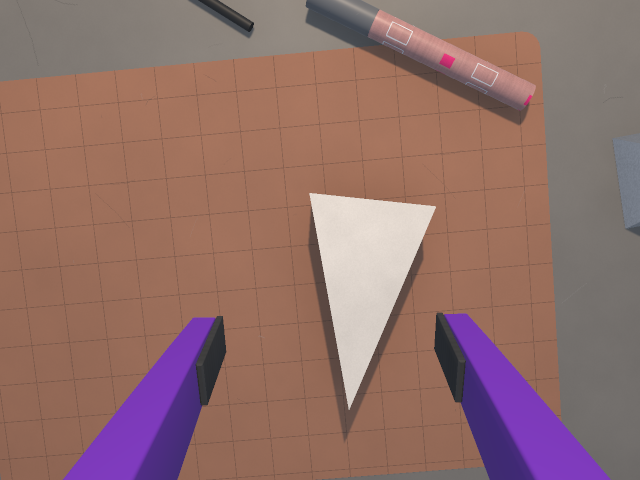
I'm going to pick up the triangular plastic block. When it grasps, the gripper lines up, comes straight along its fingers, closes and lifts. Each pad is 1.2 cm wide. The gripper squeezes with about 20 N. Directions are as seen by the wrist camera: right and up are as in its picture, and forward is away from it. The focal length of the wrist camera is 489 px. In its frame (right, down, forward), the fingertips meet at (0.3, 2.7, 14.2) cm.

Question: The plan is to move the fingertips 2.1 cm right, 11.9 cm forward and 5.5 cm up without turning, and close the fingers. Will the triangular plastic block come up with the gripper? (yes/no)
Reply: no
